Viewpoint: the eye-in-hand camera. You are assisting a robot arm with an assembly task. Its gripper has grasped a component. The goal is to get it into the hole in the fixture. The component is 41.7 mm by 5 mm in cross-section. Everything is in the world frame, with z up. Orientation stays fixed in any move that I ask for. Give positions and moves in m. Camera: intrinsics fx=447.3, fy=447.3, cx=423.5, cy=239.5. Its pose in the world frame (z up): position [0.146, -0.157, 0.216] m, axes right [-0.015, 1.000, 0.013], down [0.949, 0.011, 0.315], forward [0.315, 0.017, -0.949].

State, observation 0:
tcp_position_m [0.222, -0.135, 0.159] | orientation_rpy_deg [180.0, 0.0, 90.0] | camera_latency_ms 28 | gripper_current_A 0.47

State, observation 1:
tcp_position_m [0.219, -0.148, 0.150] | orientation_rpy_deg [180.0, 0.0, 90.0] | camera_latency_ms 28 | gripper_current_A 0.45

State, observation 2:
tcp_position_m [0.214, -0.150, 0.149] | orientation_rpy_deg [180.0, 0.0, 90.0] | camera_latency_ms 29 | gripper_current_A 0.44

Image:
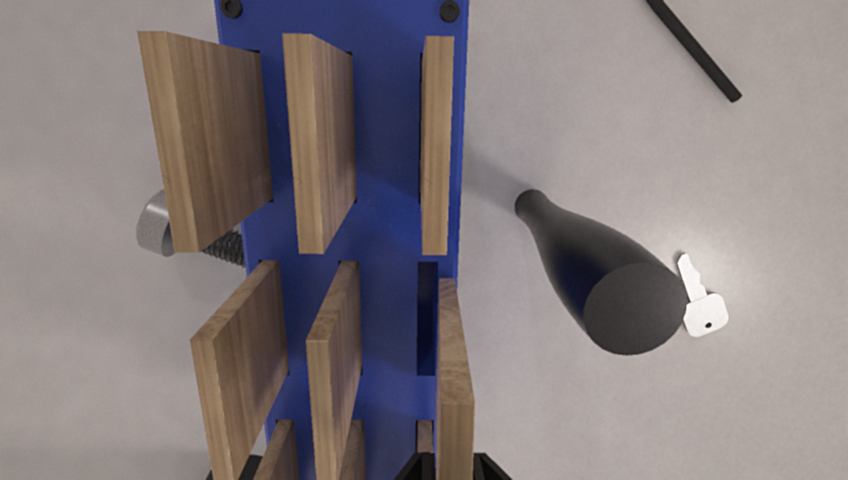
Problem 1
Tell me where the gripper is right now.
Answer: [0.214, -0.150, 0.149]
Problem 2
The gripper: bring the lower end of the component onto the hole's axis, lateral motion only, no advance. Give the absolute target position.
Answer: [0.210, -0.156, 0.149]
